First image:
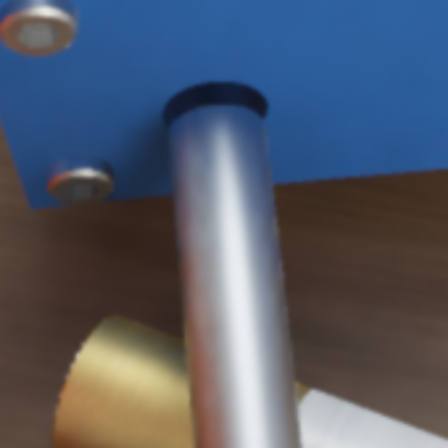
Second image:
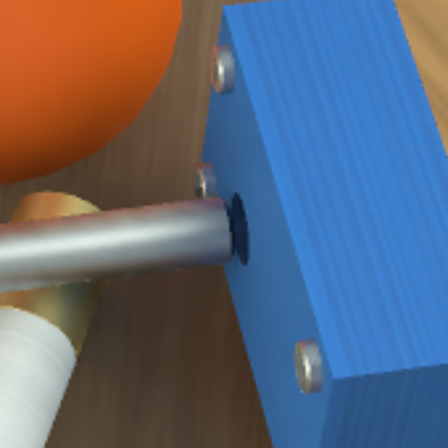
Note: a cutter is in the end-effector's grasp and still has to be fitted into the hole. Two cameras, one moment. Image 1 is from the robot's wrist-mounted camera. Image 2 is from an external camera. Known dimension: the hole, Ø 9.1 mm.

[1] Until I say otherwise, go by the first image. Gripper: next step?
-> It's lined up and straight, so slide it straight in.
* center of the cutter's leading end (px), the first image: [216, 124]
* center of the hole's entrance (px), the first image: [215, 111]
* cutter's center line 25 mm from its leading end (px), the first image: [243, 396]
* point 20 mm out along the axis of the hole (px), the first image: [235, 322]
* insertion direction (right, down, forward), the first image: [-0.11, -0.93, 0.36]
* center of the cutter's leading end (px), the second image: [229, 229]
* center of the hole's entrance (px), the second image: [240, 229]
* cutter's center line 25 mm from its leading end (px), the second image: [30, 254]
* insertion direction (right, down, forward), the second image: [0.98, -0.10, 0.18]
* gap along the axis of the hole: 1.4 mm
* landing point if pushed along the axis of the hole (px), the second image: [240, 227]
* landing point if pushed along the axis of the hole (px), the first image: [214, 109]
